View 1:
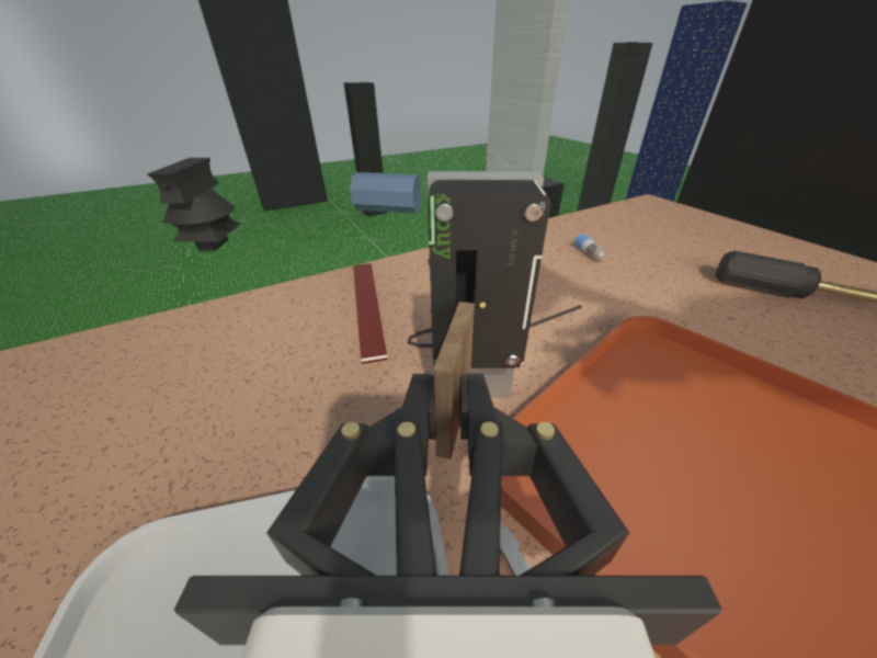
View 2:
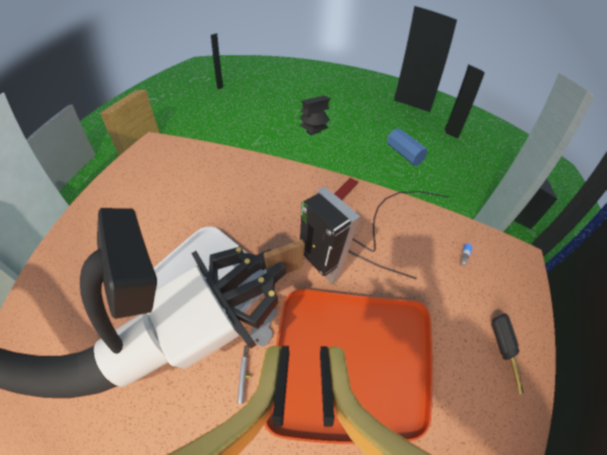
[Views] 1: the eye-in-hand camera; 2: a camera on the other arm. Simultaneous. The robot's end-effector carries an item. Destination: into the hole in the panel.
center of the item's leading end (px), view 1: (465, 348)
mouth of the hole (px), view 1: (464, 304)
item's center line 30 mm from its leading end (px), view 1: (447, 405)
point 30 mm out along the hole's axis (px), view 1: (468, 357)
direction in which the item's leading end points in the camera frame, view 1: [0.23, -0.58, 0.78]
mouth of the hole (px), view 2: (309, 240)
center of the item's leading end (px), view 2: (302, 254)
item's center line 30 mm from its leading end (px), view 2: (272, 265)
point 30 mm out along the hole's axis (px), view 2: (281, 258)
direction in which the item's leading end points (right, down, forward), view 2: [0.90, -0.32, 0.29]
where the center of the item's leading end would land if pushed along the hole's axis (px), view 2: (308, 250)
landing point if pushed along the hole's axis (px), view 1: (464, 336)
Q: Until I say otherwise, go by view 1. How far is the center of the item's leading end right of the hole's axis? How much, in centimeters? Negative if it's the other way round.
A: -0.1
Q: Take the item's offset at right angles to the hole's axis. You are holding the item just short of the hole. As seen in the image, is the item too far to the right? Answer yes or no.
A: No
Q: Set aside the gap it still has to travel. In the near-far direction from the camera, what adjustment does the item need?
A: Move it nearer the camera.
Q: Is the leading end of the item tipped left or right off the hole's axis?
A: right
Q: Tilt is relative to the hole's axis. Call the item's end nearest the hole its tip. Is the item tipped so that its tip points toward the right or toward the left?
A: Its tip points toward the right.
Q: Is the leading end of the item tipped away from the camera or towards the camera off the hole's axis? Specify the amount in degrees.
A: away, 1°
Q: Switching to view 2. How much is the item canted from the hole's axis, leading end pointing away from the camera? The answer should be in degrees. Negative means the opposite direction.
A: -6
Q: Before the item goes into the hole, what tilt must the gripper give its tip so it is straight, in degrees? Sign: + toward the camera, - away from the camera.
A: -6°
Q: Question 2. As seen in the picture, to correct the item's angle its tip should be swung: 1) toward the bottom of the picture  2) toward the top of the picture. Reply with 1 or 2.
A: 2
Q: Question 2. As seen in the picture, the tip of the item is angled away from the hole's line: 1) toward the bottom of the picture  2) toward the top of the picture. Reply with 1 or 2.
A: 1
